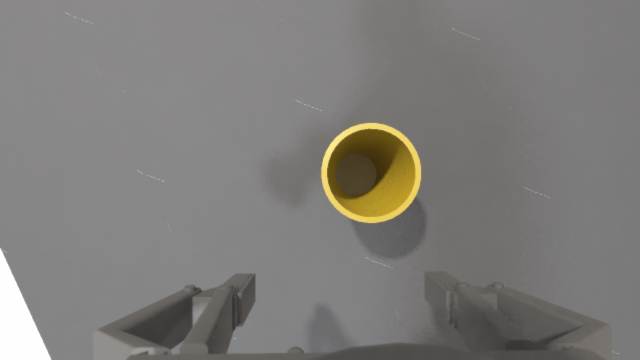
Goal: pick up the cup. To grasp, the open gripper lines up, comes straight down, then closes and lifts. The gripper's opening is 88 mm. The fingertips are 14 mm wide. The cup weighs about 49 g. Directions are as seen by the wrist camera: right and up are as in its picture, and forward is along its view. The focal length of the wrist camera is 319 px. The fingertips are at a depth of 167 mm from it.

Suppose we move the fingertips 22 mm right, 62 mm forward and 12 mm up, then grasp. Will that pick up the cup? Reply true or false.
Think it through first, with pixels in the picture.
Open fingertips: (304, 241) and (426, 240)
Their height above the table: 60 mm
Way in: clear.
Between the pads: nothing. They close 10 mm to the side of it.
Answer: false

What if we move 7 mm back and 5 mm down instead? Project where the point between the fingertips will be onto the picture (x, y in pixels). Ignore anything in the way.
(340, 301)

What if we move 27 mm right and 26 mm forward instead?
(382, 271)

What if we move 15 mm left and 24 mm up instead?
(310, 240)

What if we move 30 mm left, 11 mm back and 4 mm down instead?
(279, 300)

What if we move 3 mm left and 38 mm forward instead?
(331, 266)

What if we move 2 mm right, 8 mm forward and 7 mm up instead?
(342, 269)

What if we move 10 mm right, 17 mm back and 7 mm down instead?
(364, 313)

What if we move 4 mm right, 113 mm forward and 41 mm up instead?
(336, 196)
